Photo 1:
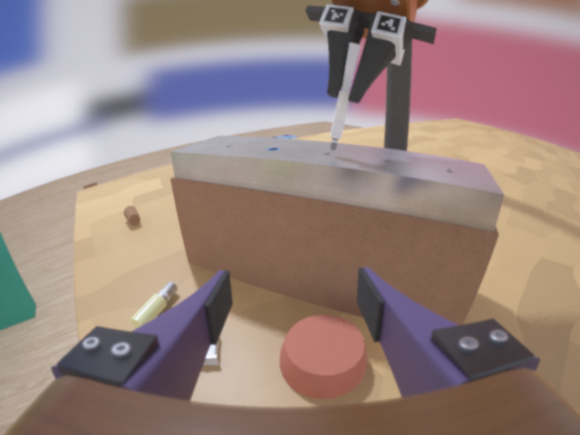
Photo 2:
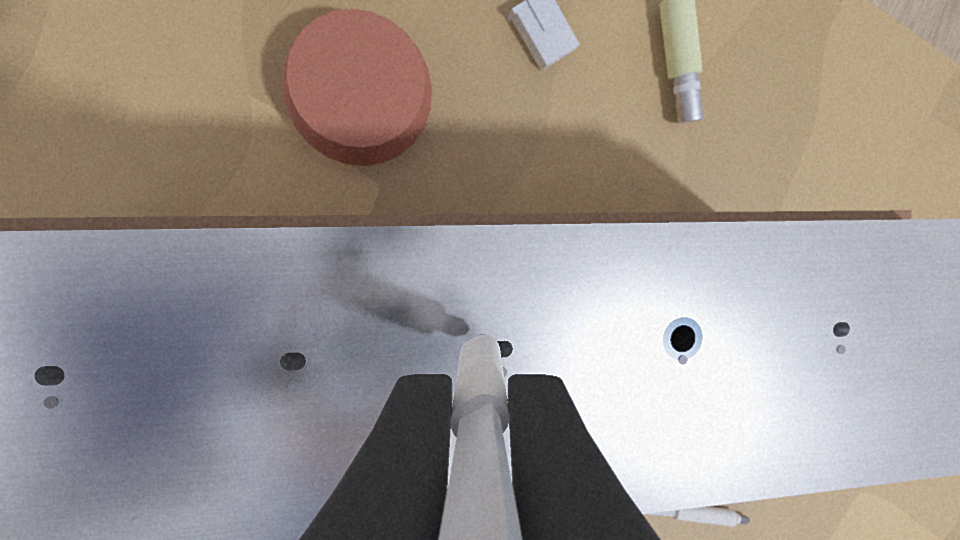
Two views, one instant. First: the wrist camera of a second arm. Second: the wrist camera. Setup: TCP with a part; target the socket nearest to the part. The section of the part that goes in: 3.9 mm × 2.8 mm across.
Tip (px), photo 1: (332, 150)
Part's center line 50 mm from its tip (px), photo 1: (349, 70)
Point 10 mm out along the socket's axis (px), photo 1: (326, 138)
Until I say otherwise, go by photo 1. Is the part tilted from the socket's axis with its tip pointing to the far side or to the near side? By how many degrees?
Far side, 2°
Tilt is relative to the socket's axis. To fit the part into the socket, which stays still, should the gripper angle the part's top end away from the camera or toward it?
Angle the top end 2 degrees away from the camera.
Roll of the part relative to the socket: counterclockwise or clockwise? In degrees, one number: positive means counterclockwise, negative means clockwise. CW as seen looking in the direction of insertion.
+29
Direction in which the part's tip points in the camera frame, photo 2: [0.00, -0.11, 0.99]
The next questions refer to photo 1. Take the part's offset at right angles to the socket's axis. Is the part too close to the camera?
Yes.
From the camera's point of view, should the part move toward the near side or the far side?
Toward the far side.
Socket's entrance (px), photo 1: (326, 154)
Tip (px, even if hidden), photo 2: (479, 340)
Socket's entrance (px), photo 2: (501, 349)
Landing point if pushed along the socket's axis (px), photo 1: (332, 156)
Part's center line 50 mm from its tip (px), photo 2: (479, 477)
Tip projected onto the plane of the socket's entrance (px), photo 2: (476, 336)
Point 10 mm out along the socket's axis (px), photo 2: (514, 362)
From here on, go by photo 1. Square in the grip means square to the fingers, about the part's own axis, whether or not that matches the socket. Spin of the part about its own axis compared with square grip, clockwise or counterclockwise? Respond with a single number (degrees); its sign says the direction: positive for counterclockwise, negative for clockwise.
+30
